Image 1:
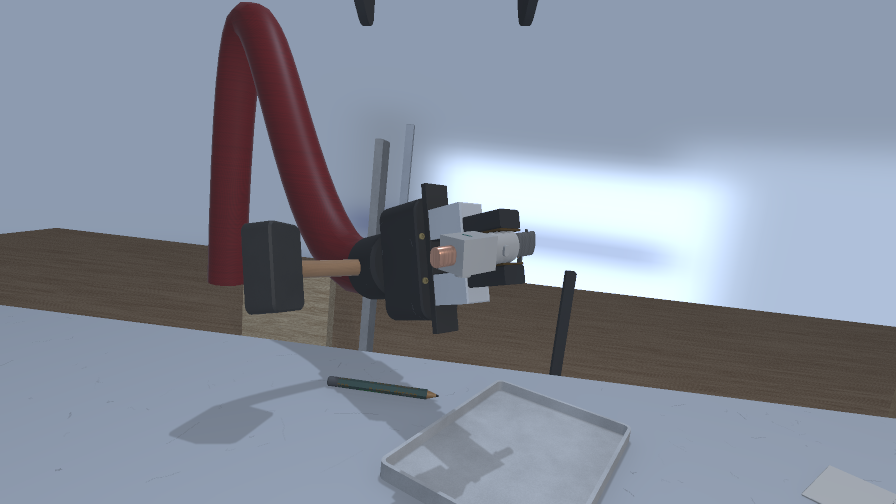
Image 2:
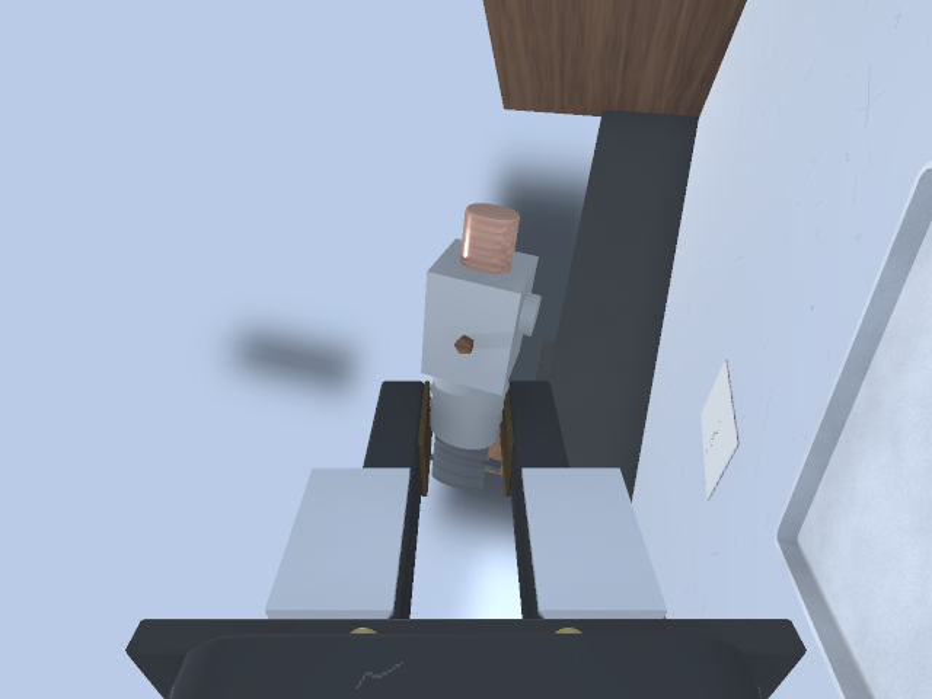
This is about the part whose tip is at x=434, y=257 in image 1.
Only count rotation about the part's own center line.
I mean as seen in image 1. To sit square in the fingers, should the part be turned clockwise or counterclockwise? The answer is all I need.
counterclockwise

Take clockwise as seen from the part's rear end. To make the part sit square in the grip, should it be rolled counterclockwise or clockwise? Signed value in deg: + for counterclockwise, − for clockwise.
-17
